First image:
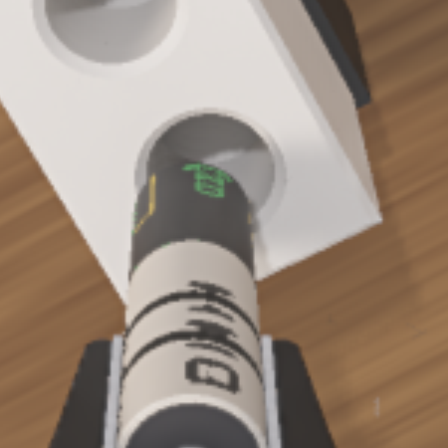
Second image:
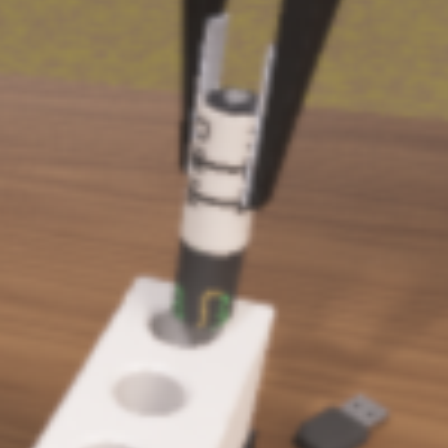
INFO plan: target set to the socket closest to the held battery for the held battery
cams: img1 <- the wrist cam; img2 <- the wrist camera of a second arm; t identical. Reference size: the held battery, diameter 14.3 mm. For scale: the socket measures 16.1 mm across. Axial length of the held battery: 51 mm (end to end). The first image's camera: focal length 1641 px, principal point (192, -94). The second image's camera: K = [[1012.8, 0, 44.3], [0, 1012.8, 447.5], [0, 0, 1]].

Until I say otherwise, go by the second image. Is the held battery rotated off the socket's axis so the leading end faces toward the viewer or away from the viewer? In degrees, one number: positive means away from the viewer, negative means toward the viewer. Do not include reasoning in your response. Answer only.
0

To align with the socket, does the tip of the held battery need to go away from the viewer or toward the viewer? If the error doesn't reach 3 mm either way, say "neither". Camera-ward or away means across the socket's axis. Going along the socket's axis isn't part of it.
neither

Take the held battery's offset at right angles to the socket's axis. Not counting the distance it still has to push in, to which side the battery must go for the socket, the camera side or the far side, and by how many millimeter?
To the camera side, 1.0 mm.
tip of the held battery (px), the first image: (192, 214)
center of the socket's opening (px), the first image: (210, 178)
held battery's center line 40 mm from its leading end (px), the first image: (192, 402)
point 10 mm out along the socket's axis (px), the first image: (211, 215)
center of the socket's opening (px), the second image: (183, 324)
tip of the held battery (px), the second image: (202, 311)
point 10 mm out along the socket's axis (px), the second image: (188, 288)
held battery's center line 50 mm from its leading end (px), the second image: (235, 101)
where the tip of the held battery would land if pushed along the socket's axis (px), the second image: (200, 323)
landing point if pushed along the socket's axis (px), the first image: (192, 201)

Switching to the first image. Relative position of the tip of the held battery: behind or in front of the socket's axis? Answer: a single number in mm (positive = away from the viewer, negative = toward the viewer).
3.1
